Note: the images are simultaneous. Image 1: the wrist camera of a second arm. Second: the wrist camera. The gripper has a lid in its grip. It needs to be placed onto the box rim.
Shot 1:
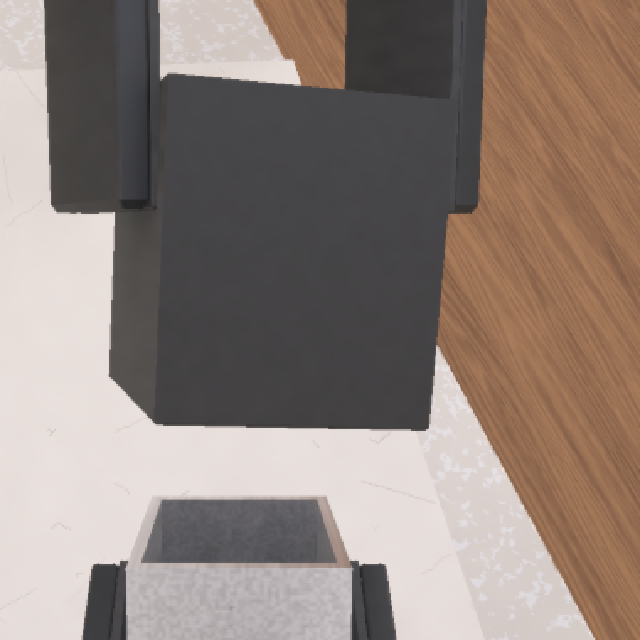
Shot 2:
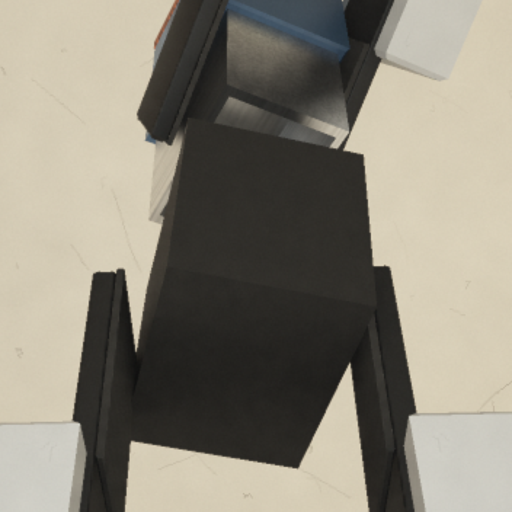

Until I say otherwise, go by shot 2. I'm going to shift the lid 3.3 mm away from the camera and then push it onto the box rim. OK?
No. Swing the lid's back end 3 degrees right, pivoting on its leading end. Twist it 13 degrees clockwise, as seen from its back end. Then make that move, and push it straight on.

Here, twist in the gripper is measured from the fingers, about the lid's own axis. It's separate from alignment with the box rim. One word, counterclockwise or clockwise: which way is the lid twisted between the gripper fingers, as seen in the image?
clockwise

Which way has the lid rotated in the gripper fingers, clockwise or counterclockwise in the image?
Clockwise
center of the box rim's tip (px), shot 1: [239, 527]
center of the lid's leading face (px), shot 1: [249, 401]
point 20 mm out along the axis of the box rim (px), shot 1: [239, 356]
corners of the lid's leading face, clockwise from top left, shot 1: [108, 378], [316, 384], [429, 431], [153, 425]
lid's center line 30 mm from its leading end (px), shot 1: [265, 123]
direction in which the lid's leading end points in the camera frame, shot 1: [-0.05, 0.98, 0.18]
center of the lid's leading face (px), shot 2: [247, 224]
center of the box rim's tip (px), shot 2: [244, 177]
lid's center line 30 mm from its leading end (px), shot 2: [239, 371]
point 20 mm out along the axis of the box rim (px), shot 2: [246, 259]
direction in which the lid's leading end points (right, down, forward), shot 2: [0.04, -0.65, 0.76]
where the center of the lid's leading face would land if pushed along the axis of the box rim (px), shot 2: [246, 163]
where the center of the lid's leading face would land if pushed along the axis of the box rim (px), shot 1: [249, 533]

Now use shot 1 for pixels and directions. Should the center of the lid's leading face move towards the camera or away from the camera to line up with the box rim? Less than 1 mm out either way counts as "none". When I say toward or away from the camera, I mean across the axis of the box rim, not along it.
away
